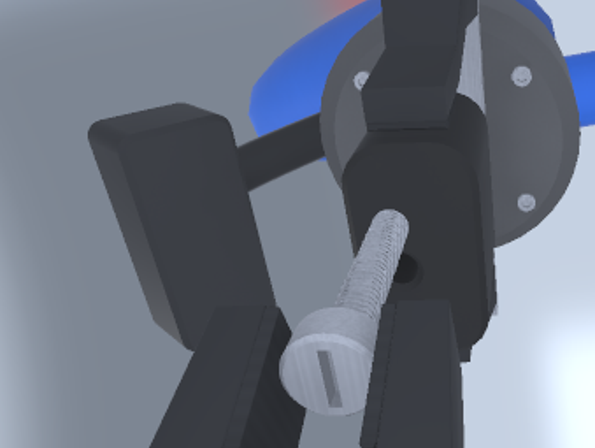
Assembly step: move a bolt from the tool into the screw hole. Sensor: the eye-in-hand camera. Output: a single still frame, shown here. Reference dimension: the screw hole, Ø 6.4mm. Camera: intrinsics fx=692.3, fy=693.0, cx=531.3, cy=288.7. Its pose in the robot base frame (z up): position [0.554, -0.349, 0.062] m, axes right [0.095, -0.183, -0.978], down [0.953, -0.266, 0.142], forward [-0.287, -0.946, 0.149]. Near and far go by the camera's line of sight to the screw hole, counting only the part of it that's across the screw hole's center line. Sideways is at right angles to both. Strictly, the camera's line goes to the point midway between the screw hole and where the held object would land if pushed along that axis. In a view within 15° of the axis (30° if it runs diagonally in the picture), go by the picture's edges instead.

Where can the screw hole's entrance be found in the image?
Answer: (399, 271)
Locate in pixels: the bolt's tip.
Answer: (390, 225)
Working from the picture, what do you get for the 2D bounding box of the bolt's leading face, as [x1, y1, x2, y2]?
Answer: [372, 209, 409, 241]
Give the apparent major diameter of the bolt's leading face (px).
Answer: 37 px
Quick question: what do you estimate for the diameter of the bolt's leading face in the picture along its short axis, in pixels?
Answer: 32 px
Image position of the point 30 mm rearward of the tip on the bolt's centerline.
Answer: (349, 329)
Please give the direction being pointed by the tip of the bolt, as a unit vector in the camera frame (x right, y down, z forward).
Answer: [-0.01, -0.50, 0.87]
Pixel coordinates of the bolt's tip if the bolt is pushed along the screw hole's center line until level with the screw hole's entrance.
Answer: (401, 199)
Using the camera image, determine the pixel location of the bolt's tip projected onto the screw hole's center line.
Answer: (390, 301)
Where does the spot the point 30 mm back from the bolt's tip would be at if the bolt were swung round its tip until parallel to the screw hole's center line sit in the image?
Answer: (349, 329)
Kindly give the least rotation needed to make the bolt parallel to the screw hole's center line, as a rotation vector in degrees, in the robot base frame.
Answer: [0, 0, 0]
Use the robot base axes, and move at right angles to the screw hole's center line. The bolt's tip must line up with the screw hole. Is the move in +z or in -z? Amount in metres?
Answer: +z, 0.004 m
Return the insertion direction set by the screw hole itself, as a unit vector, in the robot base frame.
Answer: [-0.73, -0.68, 0.07]
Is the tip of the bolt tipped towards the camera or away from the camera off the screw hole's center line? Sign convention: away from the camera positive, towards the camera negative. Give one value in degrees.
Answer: 0
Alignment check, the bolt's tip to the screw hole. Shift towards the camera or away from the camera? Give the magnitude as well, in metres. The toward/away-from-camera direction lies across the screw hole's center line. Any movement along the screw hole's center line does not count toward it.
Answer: Away, 0.013 m
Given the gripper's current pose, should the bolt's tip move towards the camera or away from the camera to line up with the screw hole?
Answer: Away
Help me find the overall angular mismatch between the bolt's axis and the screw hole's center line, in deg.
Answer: 0°
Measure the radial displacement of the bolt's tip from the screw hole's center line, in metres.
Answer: 0.014 m
